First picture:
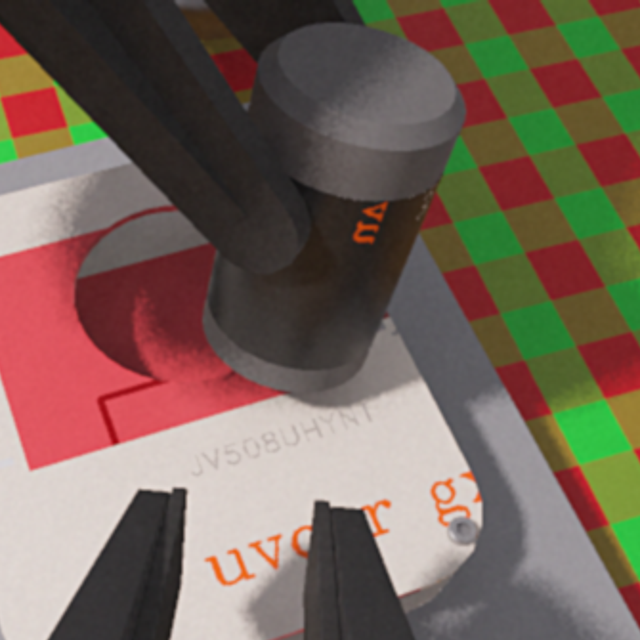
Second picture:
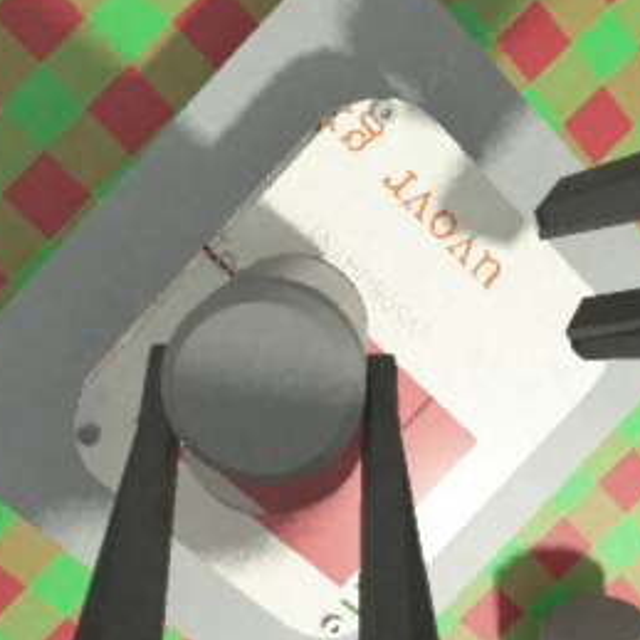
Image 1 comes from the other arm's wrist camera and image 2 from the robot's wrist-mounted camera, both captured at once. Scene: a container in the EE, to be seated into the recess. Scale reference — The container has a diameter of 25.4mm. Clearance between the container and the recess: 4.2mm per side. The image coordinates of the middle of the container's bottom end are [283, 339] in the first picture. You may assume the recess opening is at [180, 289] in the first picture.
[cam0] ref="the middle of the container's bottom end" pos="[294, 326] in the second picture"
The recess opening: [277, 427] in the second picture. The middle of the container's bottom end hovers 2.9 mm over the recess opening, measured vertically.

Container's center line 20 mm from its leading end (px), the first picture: [316, 234]
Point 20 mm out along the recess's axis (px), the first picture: [182, 205]
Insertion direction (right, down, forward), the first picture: [-0.03, 0.43, 0.90]
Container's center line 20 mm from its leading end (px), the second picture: [281, 350]
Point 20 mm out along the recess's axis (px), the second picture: [296, 466]
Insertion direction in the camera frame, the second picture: [-0.20, -0.22, 0.95]
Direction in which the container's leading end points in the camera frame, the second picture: [0.06, -0.21, 0.98]
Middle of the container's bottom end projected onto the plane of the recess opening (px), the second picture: [291, 323]
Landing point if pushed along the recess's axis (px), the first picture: [281, 349]
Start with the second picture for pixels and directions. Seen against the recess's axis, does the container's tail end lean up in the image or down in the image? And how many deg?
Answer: 1° up
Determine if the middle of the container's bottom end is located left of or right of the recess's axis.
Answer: Right
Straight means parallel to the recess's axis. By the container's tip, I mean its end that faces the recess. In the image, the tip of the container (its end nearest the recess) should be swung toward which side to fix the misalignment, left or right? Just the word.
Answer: left
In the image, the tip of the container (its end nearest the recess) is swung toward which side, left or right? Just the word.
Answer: right
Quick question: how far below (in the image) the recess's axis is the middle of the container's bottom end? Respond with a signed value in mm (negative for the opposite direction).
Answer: -18.8
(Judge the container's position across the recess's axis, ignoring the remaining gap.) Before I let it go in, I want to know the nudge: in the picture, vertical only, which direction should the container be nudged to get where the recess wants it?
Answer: Down
